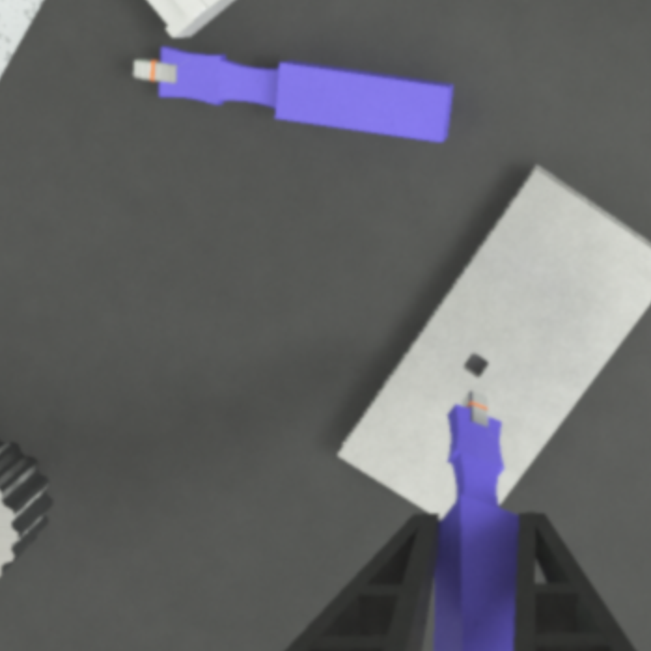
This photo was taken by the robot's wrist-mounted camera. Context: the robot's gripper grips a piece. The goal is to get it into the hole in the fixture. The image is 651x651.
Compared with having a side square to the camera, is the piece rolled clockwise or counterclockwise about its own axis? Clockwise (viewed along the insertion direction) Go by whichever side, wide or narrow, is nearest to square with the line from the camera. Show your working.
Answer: Across its tip, its midline runs from [466, 395] to [482, 402]
Square to the camera, that would run from [464, 399] to [483, 398]
So it's rolled about 31° clockwise
Final answer: clockwise
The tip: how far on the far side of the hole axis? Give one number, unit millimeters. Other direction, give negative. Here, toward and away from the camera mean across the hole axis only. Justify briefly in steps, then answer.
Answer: Tip at [474, 398], hole at [475, 365]
Gap along the axis ≈ 23.2 mm
Pushed straight in, it lands at [484, 353]
Its miss has a component of 13.1 px to the near side
Scale that way ≈ 4.88 px/mm
Offset = 13.1 / 4.88 = 2.7 mm
Final answer: -2.7
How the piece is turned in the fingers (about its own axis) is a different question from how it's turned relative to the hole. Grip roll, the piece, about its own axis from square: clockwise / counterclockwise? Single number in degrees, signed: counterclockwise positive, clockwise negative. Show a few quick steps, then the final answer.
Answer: Across its tip, its midline runs from [466, 395] to [482, 402]
Square in the fingers, that would run from [464, 399] to [483, 398]
So it's rolled about 32° clockwise
Final answer: -32
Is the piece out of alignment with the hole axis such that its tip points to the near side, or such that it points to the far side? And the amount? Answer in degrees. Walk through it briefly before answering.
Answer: If it were straight, the piece would be seen about 22° from end-on
It's seen about 42° from end-on
Its back end leans 42 - 22 = 20° to the far side, so its tip points to the near side
Final answer: near side, 20 degrees
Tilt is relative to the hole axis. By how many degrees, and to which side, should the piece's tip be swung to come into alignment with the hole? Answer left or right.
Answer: 10 degrees, right
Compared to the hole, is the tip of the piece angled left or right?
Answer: Left.
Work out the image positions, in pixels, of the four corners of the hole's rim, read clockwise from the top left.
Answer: [473, 351], [490, 362], [478, 378], [461, 367]
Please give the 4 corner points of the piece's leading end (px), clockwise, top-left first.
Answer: [470, 389], [486, 396], [477, 408], [461, 401]
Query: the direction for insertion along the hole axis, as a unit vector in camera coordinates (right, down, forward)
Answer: [0.01, -0.24, 0.97]
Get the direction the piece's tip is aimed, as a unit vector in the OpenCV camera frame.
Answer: [-0.08, -0.57, 0.82]
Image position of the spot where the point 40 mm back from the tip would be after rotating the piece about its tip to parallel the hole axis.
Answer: [449, 511]
